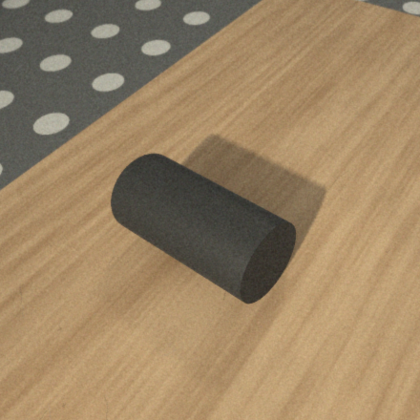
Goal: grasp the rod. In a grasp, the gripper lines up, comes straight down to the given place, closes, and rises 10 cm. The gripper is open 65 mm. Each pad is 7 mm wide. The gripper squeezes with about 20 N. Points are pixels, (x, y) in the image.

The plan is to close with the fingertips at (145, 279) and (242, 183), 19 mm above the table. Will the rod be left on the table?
No
